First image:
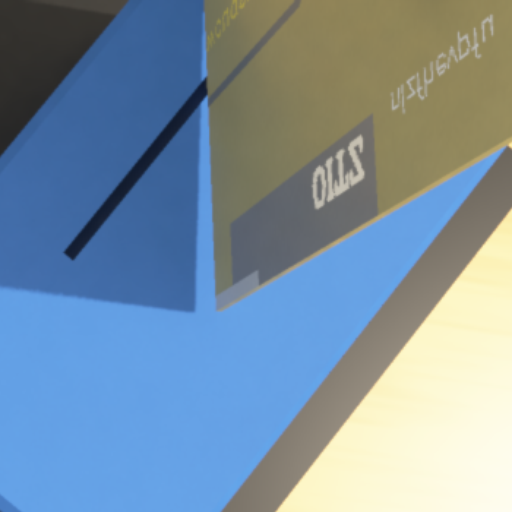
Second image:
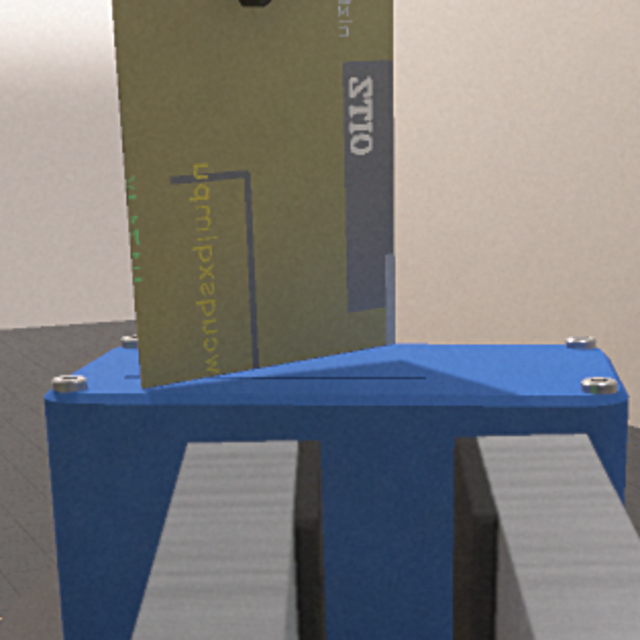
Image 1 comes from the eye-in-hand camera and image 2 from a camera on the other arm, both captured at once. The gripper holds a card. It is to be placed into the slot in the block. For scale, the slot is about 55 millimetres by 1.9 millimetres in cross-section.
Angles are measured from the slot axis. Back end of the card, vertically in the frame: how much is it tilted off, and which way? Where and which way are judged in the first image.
3°, up
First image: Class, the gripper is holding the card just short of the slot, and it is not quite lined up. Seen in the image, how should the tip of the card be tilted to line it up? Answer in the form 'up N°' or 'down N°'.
up 3°
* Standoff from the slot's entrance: 1 mm
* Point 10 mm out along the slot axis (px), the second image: (272, 322)
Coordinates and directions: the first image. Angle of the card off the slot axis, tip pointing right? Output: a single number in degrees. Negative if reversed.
4
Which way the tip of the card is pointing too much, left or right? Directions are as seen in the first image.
It points too much to the right.
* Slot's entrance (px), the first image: (181, 116)
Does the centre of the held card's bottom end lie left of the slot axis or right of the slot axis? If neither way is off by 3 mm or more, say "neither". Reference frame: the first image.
Right
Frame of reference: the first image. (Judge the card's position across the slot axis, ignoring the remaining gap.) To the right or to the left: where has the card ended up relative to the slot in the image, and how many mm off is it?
To the right, 4 mm
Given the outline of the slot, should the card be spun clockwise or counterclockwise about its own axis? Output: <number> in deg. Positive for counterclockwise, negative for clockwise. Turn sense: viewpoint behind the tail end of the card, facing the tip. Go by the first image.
-39
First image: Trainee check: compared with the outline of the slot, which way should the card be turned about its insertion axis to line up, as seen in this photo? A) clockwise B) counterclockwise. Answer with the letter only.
A
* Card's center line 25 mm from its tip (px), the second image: (269, 227)
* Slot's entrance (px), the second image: (273, 377)
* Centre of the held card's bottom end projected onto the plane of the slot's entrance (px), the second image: (275, 373)
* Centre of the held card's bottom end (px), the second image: (275, 365)
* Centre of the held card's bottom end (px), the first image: (211, 132)
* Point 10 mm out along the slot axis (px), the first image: (207, 95)
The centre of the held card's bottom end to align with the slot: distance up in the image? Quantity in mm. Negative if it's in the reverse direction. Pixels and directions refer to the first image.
3
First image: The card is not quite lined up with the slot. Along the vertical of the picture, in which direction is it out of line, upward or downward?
Downward
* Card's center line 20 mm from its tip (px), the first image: (260, 81)
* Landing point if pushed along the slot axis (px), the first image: (207, 134)
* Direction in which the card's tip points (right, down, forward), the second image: [0.02, 0.93, 0.36]
